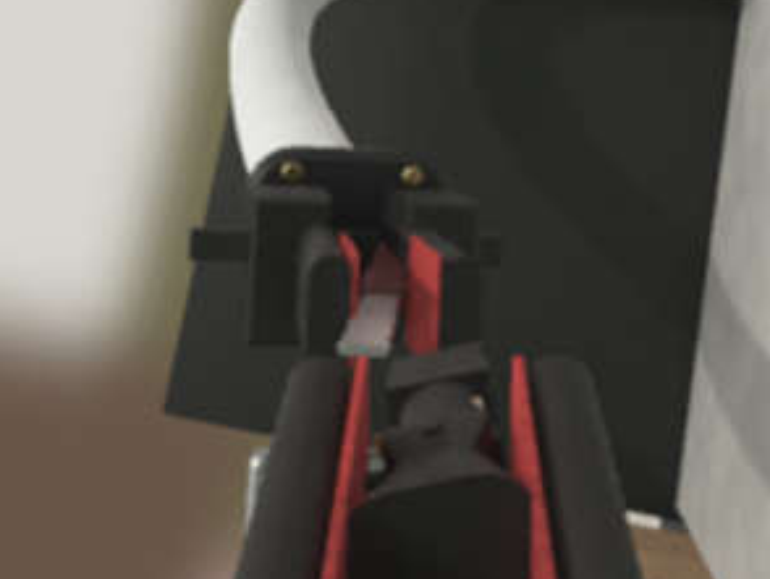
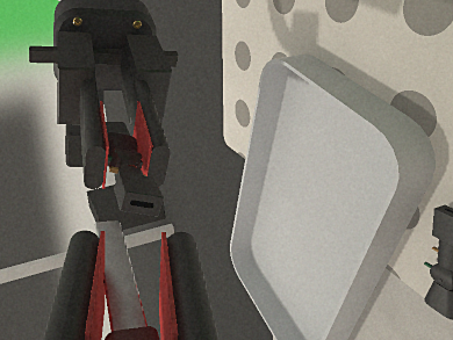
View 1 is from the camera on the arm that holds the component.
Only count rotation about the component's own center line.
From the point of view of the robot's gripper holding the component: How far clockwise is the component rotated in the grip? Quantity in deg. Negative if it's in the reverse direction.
-12
